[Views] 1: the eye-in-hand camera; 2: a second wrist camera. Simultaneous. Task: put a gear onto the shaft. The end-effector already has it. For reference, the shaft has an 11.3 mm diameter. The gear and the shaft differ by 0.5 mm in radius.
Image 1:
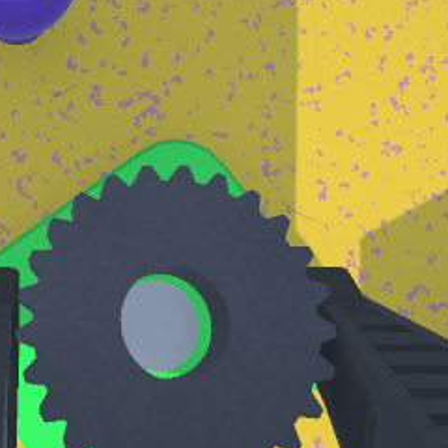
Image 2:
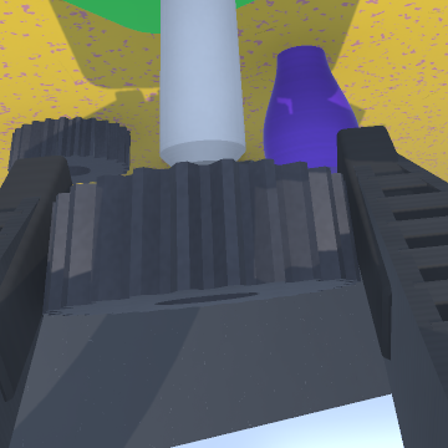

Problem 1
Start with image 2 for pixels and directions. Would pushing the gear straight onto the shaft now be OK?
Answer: Yes. It's lined up and straight, so push it straight on.
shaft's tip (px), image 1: [157, 324]
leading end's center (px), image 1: [162, 325]
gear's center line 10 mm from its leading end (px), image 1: [173, 323]
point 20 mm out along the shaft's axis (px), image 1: [181, 320]
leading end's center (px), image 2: [204, 197]
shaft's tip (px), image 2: [203, 168]
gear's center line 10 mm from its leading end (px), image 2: [207, 285]
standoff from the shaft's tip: 0.37 cm
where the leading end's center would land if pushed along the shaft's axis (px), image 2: [203, 167]
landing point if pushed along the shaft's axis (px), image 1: [158, 325]
